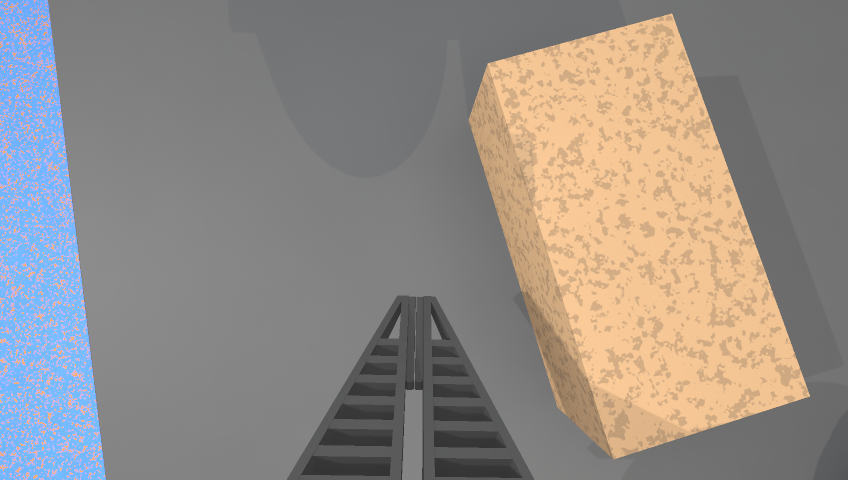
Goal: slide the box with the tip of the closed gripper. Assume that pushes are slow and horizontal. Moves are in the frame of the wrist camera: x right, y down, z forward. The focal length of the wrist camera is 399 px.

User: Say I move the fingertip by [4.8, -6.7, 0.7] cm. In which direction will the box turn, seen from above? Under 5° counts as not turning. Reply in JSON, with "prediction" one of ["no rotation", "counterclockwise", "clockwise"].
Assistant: {"prediction": "clockwise"}

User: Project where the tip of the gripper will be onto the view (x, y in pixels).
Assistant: [555, 102]

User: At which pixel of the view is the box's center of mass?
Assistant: [608, 232]

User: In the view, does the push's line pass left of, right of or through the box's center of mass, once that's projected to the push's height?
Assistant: Left of it

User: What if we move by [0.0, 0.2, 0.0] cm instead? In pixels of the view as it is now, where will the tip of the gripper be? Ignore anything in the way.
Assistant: [416, 307]

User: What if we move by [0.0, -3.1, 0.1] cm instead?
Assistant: [416, 206]

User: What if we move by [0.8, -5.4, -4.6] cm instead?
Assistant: [451, 77]

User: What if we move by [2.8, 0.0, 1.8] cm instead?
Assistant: [493, 294]
